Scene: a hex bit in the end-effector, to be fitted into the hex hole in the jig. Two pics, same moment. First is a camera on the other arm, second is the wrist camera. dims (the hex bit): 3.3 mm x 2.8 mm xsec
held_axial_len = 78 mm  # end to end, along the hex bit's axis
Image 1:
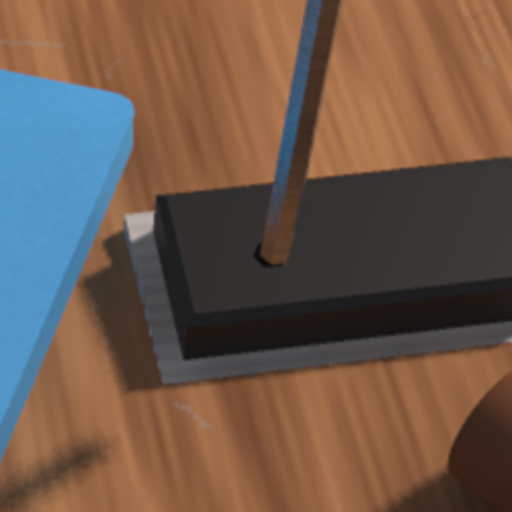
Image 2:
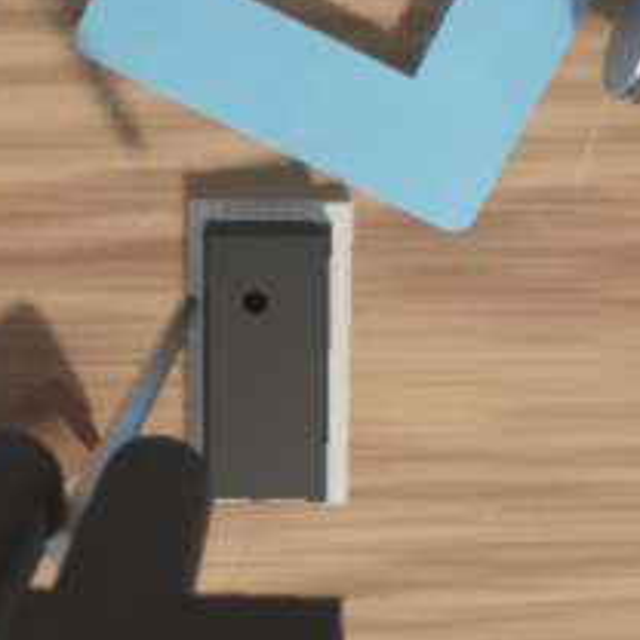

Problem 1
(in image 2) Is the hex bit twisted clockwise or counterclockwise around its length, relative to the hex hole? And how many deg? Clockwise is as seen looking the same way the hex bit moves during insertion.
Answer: 0°
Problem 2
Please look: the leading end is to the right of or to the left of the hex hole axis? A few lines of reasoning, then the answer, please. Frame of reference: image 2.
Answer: Leading end at (189, 304), hex hole at (255, 302)
Gap along the axis ≈ 10.9 mm
Pushed straight in, it lands at (197, 284)
Its miss has a component of 60.8 px left
Scale that way ≈ 7.01 px/mm
Offset = 60.8 / 7.01 = 8.7 mm
Answer: Left
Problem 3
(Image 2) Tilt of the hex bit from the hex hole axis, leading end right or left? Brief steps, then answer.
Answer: Leading end at (189, 304)
50 mm back along its center line: (123, 430)
If it were straight, that would be at (138, 431)
The difference has a component of 15.1 px left
At about 9.92 px/mm, that's 15.1 / 9.92 = 1.5 mm
Its rear end leans asin(1.5 / 50) = 2° that way, so its leading end points right
Answer: Right
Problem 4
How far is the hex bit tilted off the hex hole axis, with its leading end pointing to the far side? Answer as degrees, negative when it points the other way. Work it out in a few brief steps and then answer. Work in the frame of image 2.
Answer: If it were straight, the hex bit would be seen about 16° from end-on
It's seen about 17° from end-on
Its rear end leans 17 - 16 = 1° to the far side, so its leading end points to the near side
Answer: -1
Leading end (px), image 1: (275, 253)
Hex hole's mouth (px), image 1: (270, 254)
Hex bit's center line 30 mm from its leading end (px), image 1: (316, 46)
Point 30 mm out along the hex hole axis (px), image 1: (304, 55)
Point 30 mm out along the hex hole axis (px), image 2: (241, 364)
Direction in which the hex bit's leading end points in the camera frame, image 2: [0.09, -0.20, 0.98]
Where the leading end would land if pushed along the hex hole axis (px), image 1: (264, 318)
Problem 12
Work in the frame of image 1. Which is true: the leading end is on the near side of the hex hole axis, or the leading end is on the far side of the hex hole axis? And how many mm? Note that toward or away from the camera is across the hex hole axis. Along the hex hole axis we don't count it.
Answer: Near side, 8.7 mm
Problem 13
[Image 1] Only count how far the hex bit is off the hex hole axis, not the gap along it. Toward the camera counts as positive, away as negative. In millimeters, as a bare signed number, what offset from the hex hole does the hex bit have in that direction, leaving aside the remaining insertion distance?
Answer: 8.7
